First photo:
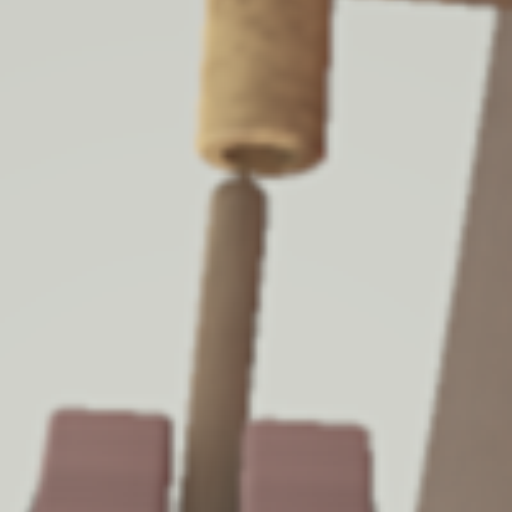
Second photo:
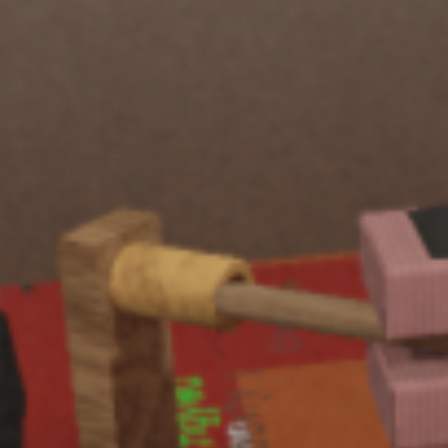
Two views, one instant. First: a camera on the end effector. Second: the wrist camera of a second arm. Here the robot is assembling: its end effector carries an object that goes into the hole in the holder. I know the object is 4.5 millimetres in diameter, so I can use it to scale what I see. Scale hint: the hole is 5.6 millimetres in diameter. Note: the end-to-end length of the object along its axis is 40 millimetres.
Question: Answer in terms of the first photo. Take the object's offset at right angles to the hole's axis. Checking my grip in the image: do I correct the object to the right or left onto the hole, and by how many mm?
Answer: Right, 1.3 mm

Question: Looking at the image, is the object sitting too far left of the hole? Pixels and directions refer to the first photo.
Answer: Yes

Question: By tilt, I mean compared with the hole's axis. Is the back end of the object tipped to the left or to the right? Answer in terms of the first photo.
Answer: left

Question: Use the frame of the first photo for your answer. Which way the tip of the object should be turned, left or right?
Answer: It should be turned to the left.

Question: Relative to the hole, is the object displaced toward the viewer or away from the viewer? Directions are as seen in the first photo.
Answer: Away from the viewer

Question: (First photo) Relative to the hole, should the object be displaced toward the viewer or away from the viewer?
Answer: Toward the viewer

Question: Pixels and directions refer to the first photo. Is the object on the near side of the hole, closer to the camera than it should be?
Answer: No
